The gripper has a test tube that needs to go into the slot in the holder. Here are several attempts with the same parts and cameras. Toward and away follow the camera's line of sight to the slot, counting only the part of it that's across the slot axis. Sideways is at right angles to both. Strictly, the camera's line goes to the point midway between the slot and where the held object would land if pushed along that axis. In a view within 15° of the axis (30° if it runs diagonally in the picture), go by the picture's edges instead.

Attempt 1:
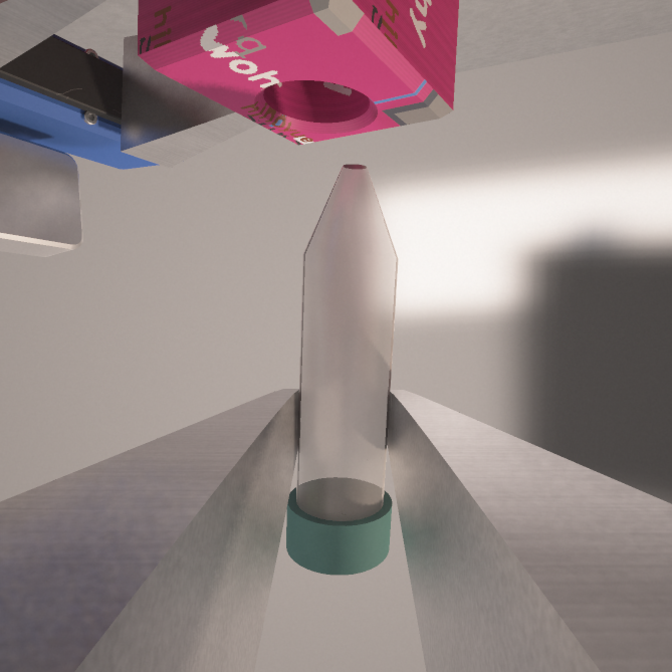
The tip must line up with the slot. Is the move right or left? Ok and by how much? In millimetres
10 mm left

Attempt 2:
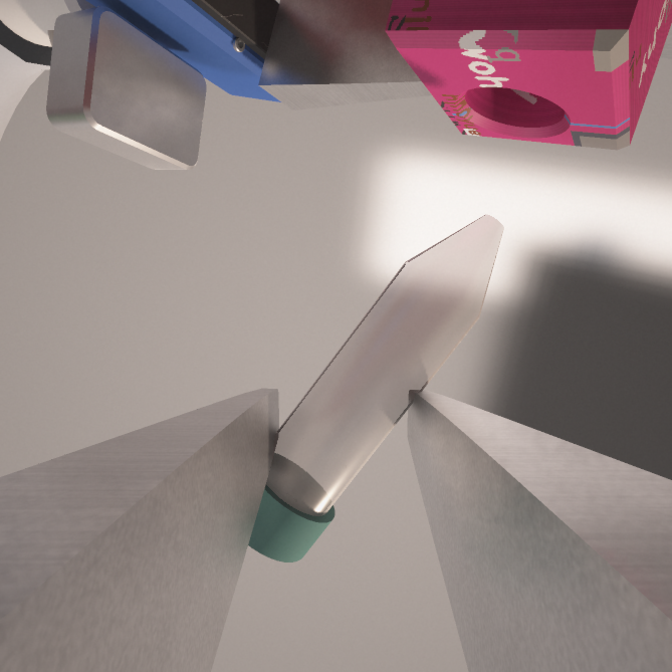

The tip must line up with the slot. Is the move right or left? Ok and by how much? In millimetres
4 mm left

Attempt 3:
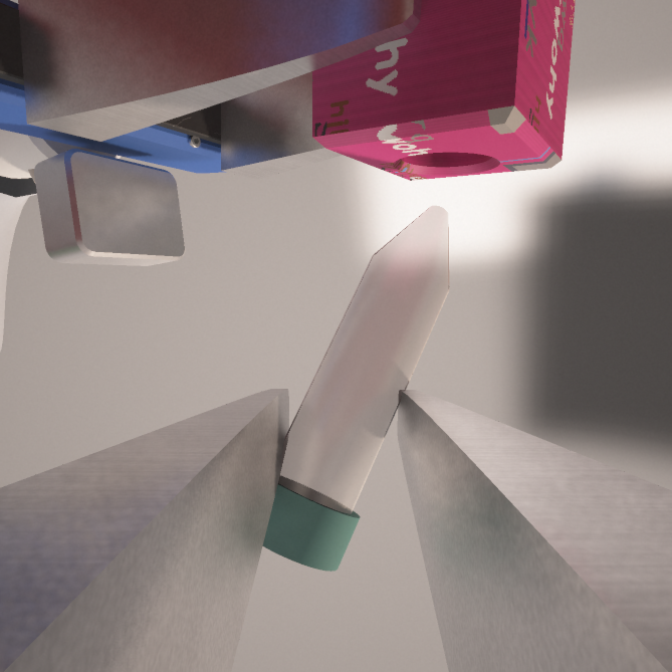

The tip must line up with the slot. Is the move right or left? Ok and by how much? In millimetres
1 mm right

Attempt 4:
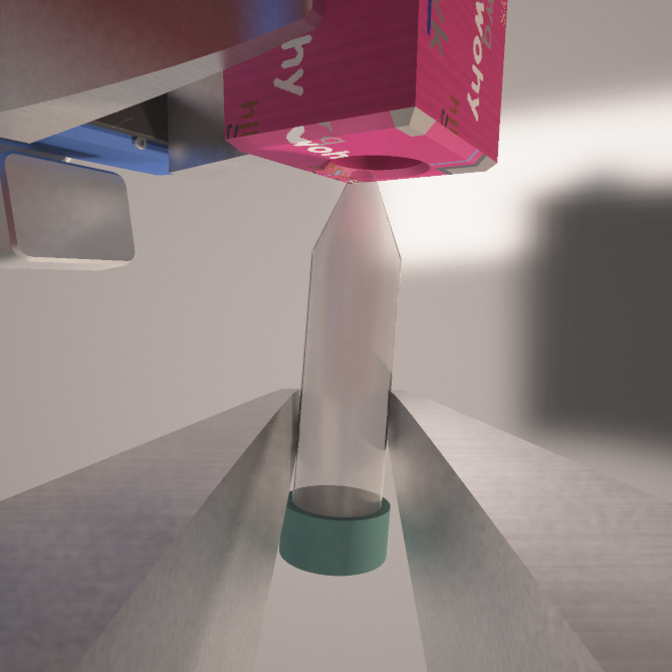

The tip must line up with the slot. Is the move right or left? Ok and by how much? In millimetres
3 mm right

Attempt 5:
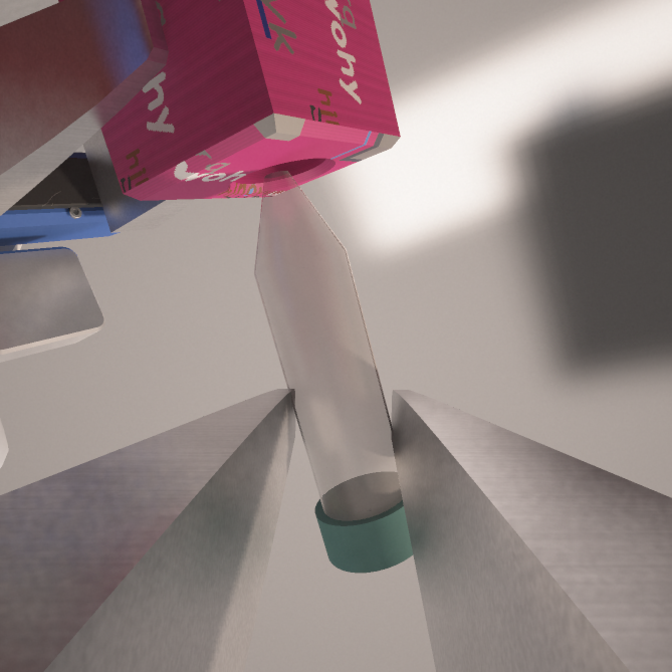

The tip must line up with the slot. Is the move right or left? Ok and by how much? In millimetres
1 mm right

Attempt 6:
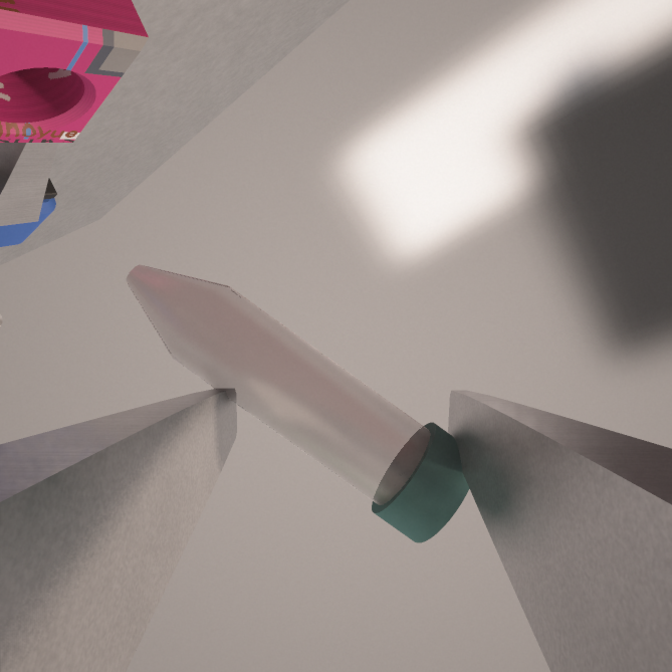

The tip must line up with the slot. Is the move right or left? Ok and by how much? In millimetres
3 mm left

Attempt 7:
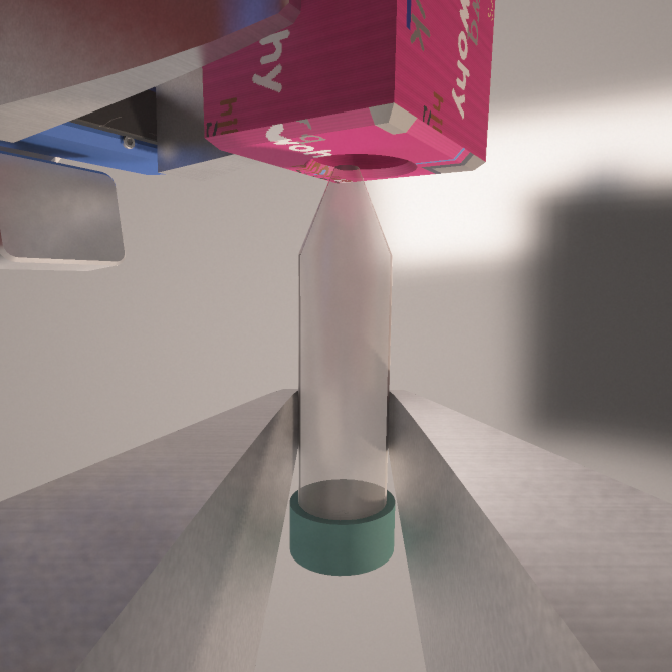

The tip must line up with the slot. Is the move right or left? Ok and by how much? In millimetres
4 mm right
